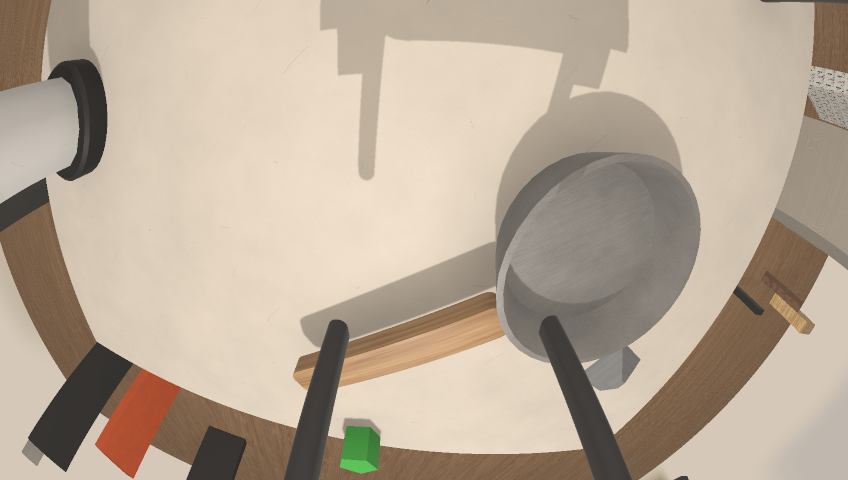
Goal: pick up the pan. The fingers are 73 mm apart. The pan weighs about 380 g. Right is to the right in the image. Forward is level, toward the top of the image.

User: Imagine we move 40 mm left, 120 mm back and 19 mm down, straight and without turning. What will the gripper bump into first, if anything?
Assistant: Nothing
